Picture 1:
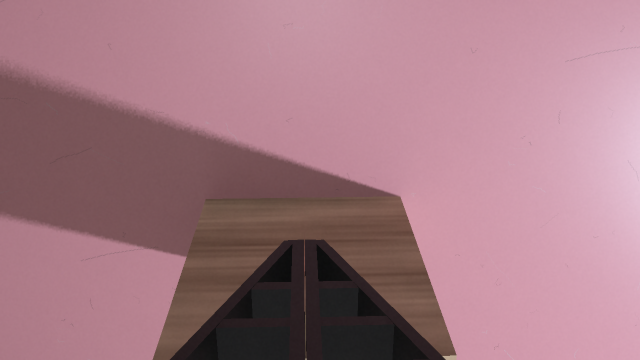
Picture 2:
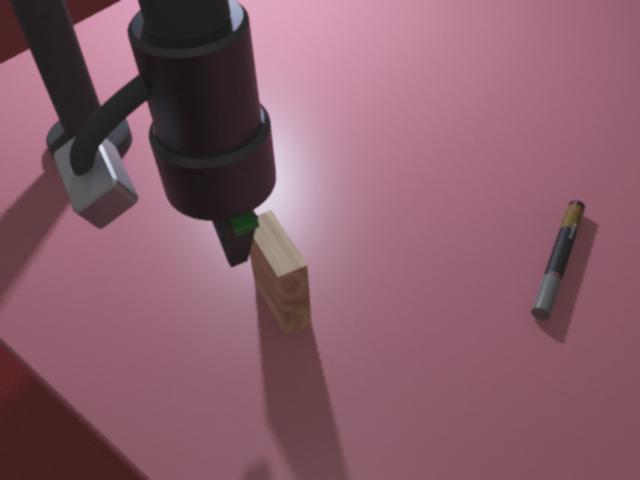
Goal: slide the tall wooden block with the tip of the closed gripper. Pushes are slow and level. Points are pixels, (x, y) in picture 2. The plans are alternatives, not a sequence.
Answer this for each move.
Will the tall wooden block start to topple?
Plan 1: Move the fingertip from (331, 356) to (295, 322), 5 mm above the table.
No
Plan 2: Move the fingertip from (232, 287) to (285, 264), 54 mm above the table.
Yes
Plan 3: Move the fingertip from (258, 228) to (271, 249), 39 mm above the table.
No
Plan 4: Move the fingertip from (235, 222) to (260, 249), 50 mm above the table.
No
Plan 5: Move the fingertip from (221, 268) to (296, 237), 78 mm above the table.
Yes
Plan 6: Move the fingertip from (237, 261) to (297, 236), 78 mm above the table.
Yes
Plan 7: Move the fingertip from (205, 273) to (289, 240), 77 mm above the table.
Yes
